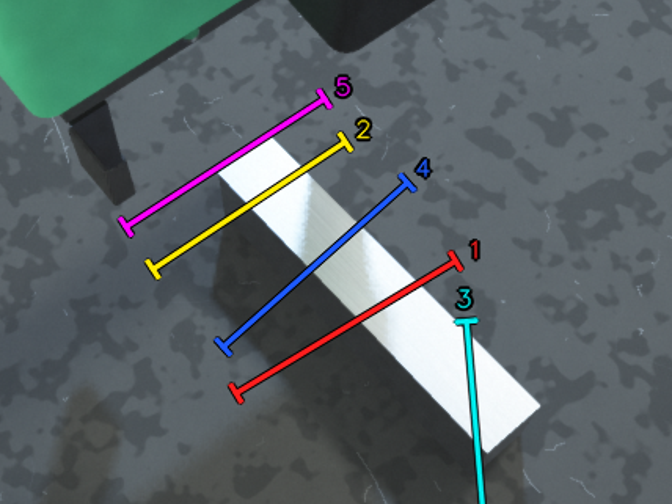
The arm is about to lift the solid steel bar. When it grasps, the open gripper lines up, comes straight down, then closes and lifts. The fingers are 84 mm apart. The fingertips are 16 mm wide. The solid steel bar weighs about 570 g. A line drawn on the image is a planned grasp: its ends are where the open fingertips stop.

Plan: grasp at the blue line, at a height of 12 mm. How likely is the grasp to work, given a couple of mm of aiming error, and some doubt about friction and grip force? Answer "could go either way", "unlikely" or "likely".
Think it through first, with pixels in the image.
Open fingertips: (223, 346) and (407, 182)
Way in: clear.
The fingers overlap it by 16 mm from their tips.
Width at the pads: 21 mm
Once gripped, the pads press on it head-on.
Weight: about 570 g
Center of mass: (368, 302), 21 mm horizontally from the middle of where it's gripped
The pads can hold that.
Answer: likely
